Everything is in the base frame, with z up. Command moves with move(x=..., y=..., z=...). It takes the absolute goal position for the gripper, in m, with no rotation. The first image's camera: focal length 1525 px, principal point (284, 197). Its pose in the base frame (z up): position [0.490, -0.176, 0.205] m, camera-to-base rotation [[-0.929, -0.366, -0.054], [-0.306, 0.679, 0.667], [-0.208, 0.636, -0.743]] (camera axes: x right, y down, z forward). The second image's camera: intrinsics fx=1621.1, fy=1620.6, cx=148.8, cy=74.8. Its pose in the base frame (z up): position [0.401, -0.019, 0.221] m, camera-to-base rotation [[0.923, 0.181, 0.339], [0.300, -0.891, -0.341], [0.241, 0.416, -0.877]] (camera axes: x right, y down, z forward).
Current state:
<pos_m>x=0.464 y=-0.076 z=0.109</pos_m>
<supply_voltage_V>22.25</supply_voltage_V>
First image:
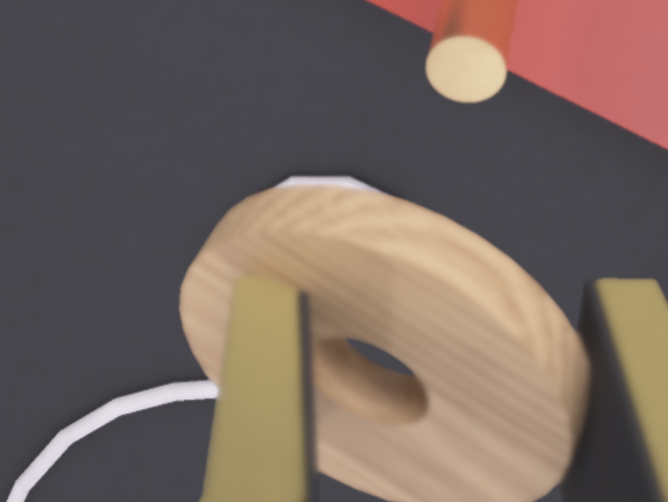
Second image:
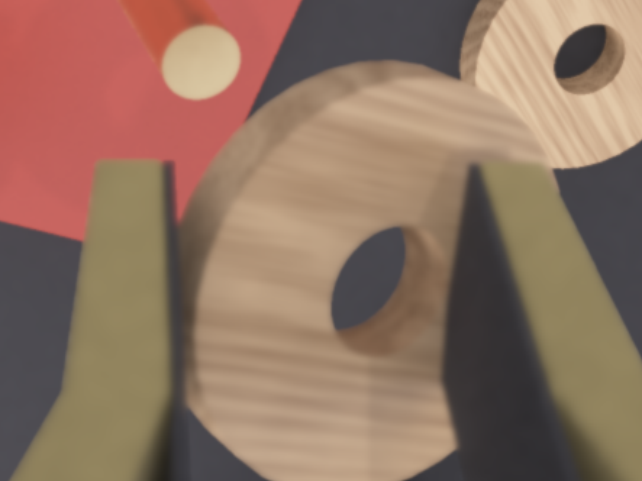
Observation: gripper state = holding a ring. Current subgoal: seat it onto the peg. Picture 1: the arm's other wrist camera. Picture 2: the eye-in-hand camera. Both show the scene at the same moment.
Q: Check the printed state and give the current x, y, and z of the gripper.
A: x=0.464 y=-0.076 z=0.109
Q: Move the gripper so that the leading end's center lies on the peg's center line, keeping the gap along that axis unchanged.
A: move(x=0.462, y=-0.076, z=0.109)
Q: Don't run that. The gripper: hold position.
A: move(x=0.464, y=-0.076, z=0.109)
